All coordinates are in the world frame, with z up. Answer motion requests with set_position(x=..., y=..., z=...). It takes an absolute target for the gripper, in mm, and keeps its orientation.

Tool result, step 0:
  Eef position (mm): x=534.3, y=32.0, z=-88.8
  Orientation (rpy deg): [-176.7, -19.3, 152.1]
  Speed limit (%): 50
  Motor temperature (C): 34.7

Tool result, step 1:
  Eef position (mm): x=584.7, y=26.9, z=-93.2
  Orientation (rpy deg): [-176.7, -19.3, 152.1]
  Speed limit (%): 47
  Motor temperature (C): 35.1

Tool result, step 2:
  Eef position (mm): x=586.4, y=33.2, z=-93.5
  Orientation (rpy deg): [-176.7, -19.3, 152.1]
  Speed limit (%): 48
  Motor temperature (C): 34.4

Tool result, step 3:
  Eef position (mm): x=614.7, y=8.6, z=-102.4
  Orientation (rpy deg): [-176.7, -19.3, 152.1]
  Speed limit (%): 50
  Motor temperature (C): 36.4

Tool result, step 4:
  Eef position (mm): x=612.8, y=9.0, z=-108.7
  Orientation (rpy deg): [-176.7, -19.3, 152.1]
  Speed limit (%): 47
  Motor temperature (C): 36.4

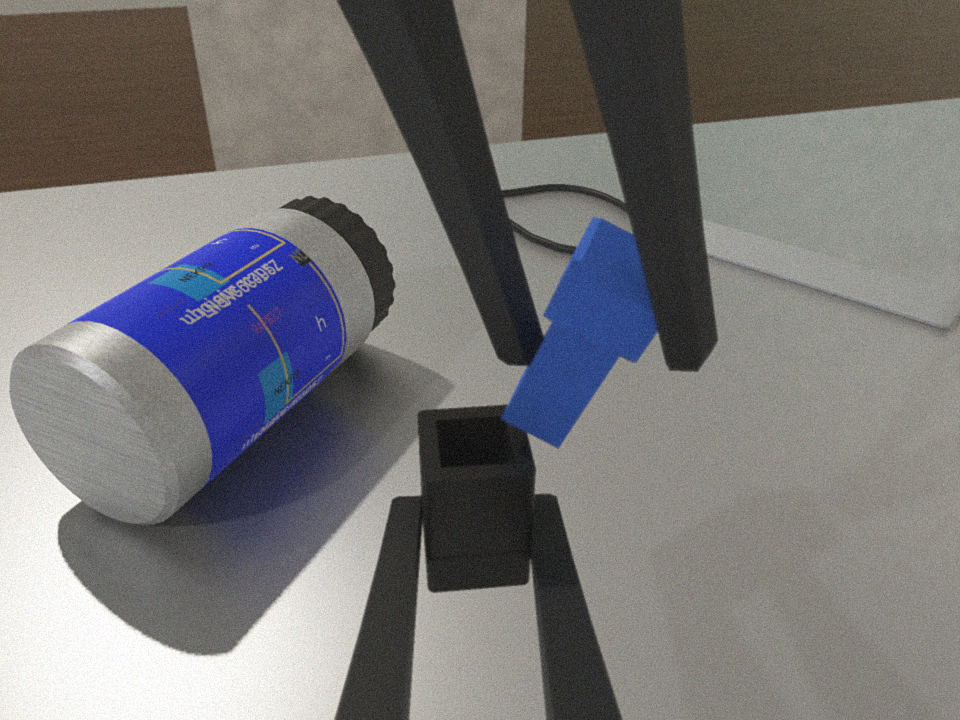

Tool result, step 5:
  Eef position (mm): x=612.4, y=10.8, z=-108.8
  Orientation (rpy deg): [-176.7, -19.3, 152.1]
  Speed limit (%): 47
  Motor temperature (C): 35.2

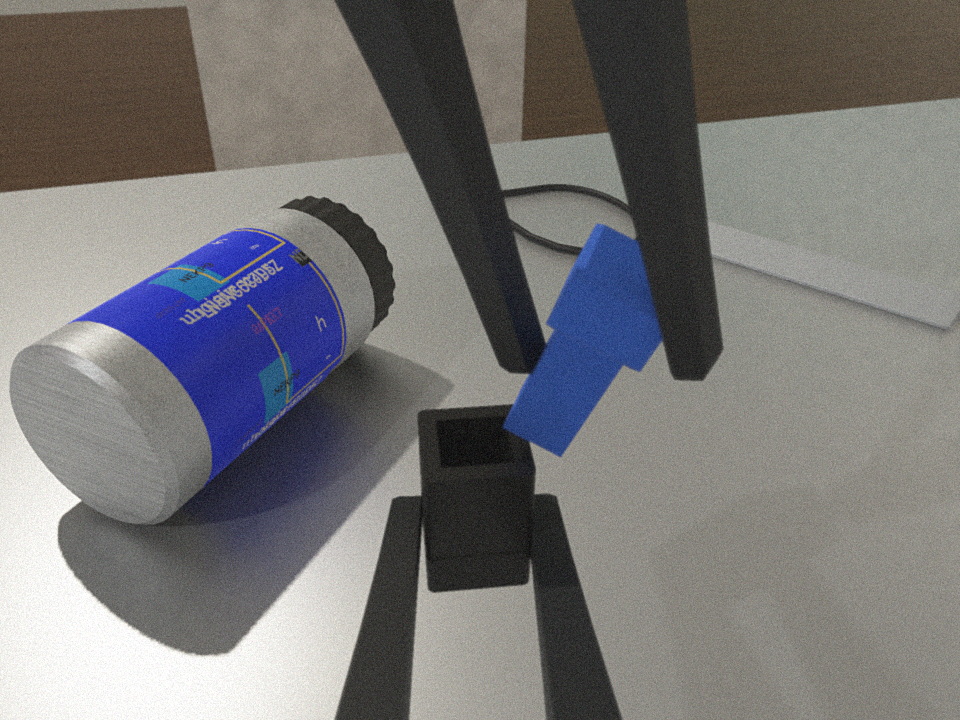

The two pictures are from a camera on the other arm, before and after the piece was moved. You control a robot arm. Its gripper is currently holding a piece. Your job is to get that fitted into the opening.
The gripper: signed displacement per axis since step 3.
x=-2.3, y=2.2, z=-6.4
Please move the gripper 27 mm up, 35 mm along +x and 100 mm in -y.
set_position(x=647.4, y=-89.2, z=-81.8)
